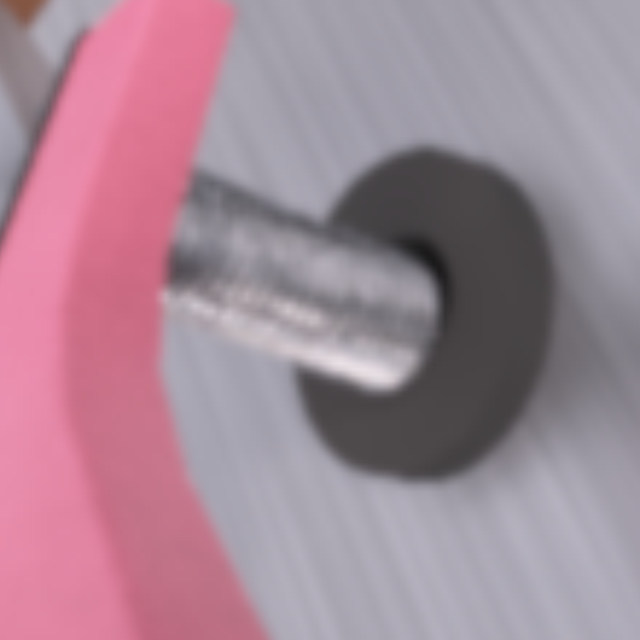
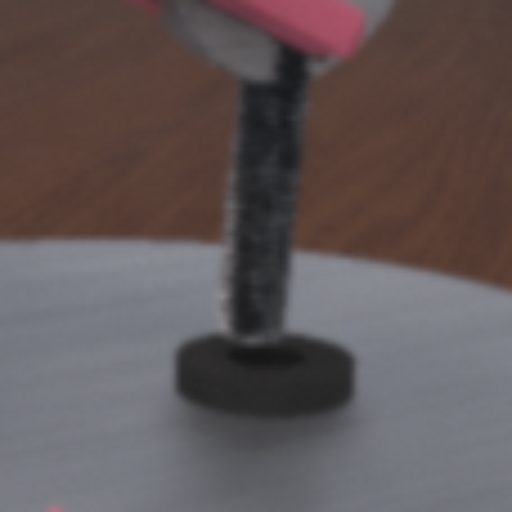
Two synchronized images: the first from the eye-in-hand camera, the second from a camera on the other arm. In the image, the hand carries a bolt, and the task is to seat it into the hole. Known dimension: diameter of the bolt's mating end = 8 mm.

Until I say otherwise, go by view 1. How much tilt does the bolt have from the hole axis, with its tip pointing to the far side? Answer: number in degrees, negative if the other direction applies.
6
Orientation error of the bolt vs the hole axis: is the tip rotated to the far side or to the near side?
Far side
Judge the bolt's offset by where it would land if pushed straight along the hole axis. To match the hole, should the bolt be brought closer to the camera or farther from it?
Farther
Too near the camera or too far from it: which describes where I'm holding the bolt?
Too near the camera.
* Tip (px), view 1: [391, 323]
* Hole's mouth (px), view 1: [401, 304]
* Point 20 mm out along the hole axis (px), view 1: [183, 250]
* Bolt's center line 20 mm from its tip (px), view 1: [193, 246]
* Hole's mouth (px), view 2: [265, 356]
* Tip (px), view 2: [249, 330]
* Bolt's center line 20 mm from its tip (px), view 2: [266, 160]
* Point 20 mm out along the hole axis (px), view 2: [273, 184]
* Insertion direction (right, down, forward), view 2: [-0.03, 0.96, 0.27]
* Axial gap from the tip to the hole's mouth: 3.9 mm
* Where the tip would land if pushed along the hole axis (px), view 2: [248, 362]
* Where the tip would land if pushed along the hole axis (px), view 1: [430, 332]
